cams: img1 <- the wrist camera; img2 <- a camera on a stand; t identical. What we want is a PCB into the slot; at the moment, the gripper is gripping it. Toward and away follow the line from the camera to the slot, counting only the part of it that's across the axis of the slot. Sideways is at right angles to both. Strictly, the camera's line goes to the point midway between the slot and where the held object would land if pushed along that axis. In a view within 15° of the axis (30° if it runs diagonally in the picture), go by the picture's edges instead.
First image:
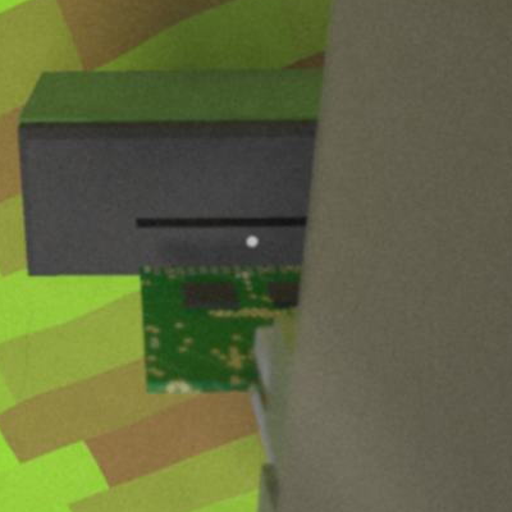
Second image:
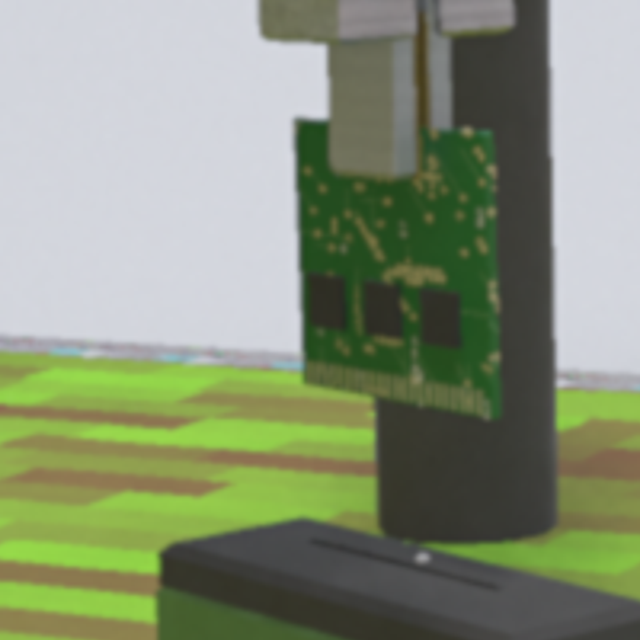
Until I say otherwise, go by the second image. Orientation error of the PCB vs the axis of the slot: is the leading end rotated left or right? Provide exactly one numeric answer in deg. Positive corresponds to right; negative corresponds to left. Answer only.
0.4
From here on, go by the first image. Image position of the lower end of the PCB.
[272, 269]
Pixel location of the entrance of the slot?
[253, 222]
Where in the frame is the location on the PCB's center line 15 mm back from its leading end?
[287, 303]
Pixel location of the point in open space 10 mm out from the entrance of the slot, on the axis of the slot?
[260, 238]
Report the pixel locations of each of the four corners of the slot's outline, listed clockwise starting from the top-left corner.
[137, 218], [370, 216], [369, 225], [137, 227]
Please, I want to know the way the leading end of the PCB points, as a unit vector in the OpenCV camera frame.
[0.00, -0.51, 0.86]
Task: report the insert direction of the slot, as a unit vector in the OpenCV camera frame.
[0.01, -0.51, 0.86]
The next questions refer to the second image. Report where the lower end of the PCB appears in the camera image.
[398, 400]
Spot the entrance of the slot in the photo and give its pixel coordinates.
[402, 563]
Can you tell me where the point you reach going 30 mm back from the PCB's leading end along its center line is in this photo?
[391, 208]
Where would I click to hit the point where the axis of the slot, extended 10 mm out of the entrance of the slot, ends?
[401, 501]
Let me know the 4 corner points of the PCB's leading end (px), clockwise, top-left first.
[304, 384], [312, 383], [499, 417], [491, 419]
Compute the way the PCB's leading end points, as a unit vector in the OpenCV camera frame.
[0.03, 0.98, 0.20]
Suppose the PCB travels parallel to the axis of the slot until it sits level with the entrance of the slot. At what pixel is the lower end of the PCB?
[402, 563]
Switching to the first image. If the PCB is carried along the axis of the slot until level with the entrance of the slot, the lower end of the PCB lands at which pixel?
[253, 222]
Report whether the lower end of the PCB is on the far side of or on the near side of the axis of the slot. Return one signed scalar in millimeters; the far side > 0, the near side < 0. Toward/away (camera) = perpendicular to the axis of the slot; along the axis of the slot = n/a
0.0
